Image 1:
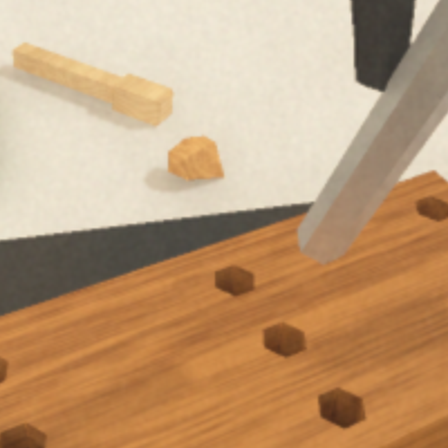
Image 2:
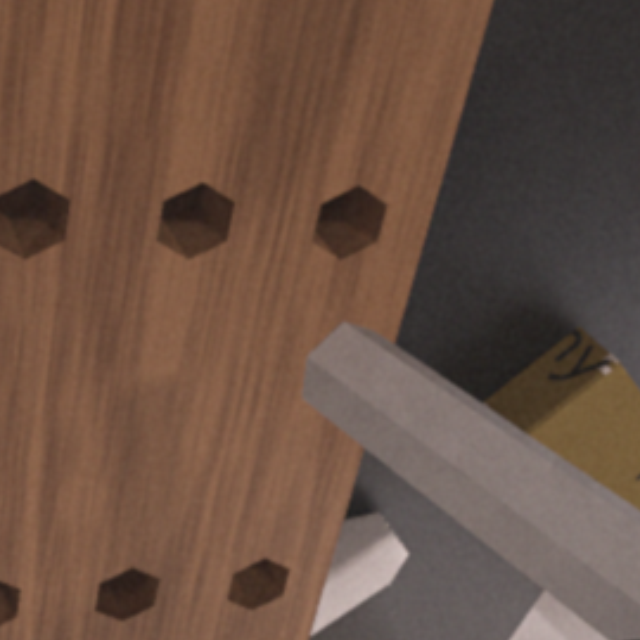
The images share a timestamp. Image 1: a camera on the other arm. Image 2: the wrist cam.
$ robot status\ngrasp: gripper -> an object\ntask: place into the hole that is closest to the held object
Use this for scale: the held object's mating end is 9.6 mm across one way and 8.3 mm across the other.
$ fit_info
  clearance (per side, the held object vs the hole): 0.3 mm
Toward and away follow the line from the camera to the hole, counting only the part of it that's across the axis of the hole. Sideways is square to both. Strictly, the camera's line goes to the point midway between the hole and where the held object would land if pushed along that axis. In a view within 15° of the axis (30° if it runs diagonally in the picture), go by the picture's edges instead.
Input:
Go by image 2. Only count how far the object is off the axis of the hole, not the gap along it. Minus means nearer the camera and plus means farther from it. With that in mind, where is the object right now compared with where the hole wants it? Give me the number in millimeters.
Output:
+3 mm
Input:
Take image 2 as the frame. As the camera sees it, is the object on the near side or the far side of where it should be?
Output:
the far side
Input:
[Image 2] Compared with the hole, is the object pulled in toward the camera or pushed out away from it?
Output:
Pushed out
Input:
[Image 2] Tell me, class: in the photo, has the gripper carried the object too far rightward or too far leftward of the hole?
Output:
It has carried it too far rightward.
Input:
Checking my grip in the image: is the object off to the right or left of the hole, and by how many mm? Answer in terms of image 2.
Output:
Right, 3 mm
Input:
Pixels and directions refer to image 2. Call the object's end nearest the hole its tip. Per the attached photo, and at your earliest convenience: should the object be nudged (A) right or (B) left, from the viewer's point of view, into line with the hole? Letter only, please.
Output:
B
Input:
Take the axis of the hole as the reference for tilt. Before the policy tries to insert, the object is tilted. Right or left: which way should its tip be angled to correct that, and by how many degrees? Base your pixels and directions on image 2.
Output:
Right, 15 degrees
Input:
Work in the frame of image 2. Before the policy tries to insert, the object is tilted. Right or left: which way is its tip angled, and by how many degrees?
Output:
Left, 15 degrees
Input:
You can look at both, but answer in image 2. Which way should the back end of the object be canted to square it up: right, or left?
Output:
It should be canted left.
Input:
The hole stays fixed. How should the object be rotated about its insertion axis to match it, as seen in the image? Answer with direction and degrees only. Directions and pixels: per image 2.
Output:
clockwise 7 degrees
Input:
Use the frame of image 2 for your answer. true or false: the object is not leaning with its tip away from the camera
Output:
true
